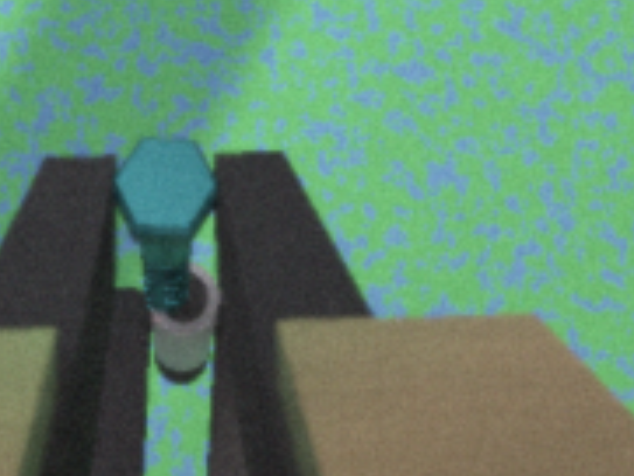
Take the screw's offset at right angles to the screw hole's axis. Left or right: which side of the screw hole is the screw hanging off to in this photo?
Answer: left
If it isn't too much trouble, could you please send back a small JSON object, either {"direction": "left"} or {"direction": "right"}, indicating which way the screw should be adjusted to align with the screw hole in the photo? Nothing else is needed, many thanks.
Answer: {"direction": "right"}
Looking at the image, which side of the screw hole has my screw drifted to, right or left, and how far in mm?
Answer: Left, 3.9 mm
